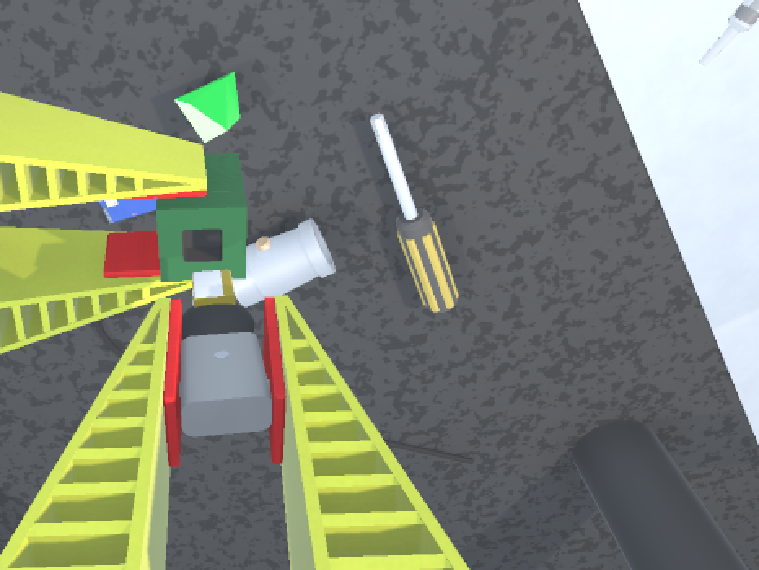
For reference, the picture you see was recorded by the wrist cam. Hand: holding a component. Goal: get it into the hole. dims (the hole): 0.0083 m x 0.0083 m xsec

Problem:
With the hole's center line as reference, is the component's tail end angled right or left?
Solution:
right

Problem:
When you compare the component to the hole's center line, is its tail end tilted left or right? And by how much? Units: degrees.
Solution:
3° right

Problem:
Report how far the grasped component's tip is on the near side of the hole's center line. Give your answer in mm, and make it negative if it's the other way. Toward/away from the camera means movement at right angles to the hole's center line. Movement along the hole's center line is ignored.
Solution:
-2
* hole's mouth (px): (202, 245)
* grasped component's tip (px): (211, 285)
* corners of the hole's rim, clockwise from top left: (182, 230), (221, 229), (222, 260), (183, 262)
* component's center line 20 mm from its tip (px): (220, 355)
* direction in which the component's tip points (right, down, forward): [-0.11, -0.50, 0.86]
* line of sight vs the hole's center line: 35°

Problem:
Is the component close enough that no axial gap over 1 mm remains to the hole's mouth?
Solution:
no
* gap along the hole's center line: 11 mm
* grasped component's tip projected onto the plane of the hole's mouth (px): (209, 254)
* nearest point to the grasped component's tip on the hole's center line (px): (203, 277)
